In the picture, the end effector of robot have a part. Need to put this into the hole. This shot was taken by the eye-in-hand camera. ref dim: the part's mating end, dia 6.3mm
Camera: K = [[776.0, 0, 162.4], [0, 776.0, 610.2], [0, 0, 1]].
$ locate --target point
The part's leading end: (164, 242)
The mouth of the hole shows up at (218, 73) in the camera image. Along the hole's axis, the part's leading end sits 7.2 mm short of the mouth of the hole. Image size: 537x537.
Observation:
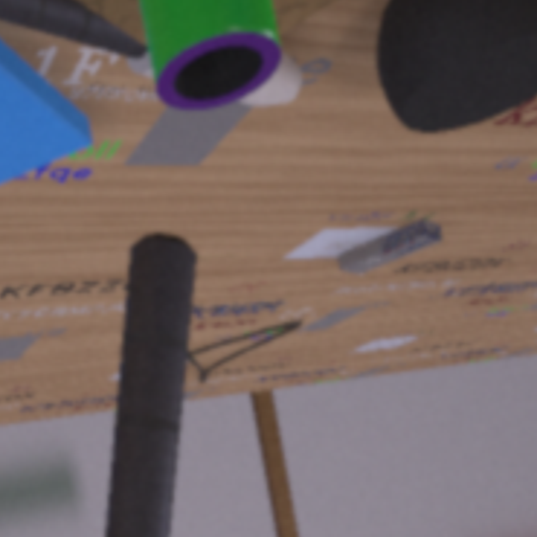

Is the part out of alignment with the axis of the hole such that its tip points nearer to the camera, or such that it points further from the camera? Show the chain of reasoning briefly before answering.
If it were straight, the part would be seen about 72° from end-on
It's seen about 70° from end-on
Its tail end leans 72 - 70 = 2° nearer to the camera, so its tip points further from the camera
=> Further
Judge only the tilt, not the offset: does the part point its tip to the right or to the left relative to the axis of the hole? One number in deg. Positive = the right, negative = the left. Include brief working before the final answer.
Tip at (164, 242)
20 mm back along its center line: (144, 458)
If it were straight, that would be at (205, 455)
The difference has a component of 59.9 px to the left
At about 10.4 px/mm, that's 59.9 / 10.4 = 5.8 mm
Its tail end leans asin(5.8 / 20) = 17° that way, so its tip points to the right
=> 17
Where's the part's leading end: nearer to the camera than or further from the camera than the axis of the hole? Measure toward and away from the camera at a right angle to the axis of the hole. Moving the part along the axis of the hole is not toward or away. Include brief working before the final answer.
Tip at (164, 242), hole at (218, 73)
Gap along the axis ≈ 7.2 mm
Pushed straight in, it lands at (149, 161)
Its miss has a component of 66.1 px further from the camera
Scale that way ≈ 5.84 px/mm
Offset = 66.1 / 5.84 = 11.3 mm
=> Further
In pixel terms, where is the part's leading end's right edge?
(188, 243)
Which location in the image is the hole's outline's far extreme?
(219, 97)
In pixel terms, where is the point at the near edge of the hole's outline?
(215, 47)
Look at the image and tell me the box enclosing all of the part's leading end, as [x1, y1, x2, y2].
[141, 232, 188, 251]
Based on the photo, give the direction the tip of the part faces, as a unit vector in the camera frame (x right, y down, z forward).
[0.10, -0.99, -0.10]
